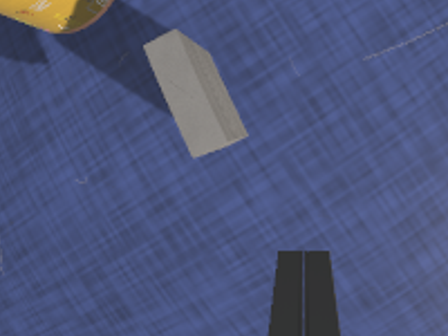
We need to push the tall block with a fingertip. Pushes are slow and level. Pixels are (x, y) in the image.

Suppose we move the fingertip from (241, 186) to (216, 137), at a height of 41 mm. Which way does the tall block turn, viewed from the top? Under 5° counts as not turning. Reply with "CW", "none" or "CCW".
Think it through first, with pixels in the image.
In the image, it goes mostly up.
The center of mass is at (202, 96). Projected to the push's height, it's at (195, 95).
The push's line passes through the center of mass.
Pushing up, through the center of mass, slides it with almost no turn.
Answer: none
